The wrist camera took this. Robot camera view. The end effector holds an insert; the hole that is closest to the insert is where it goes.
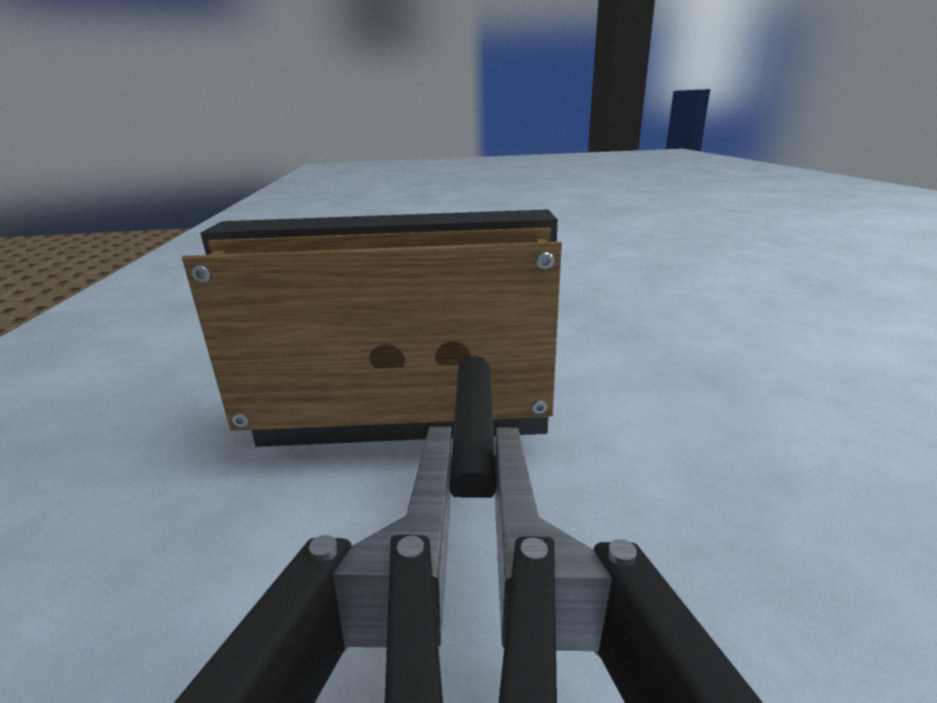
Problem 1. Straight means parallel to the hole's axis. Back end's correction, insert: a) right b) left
a
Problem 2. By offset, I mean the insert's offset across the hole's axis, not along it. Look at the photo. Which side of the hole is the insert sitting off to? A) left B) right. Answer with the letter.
B
